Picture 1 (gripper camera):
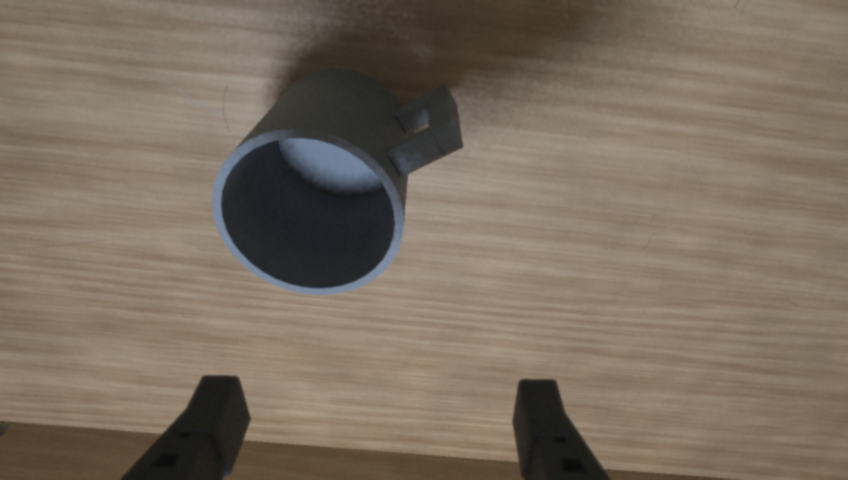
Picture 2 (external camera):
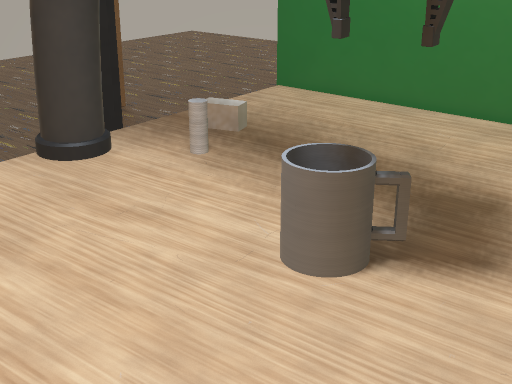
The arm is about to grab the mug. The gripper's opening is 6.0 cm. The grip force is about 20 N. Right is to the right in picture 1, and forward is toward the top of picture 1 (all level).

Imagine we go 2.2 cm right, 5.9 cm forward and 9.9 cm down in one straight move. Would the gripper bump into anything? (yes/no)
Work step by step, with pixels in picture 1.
Path of the gripper's tip: [380, 399] to [464, 35]
Height above the table: 17.9 cm to 8.0 cm
Nothing is in the way.
Answer: no
